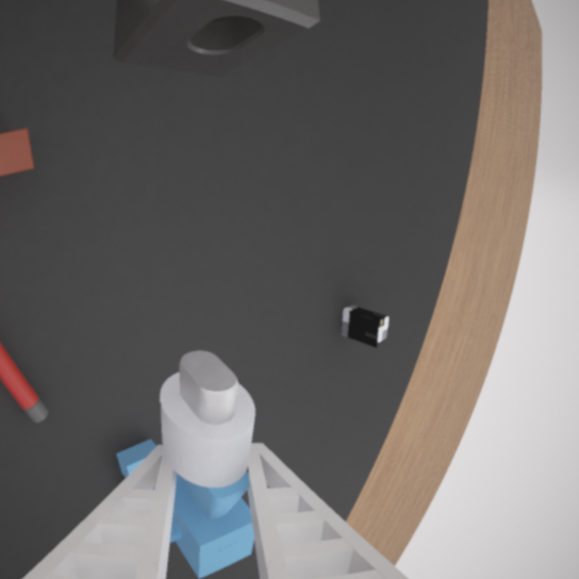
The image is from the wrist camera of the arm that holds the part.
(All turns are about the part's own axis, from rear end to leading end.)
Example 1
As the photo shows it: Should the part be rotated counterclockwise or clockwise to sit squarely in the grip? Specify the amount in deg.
29 deg clockwise

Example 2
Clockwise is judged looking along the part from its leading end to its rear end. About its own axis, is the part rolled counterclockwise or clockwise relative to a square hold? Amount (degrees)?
29 deg counterclockwise
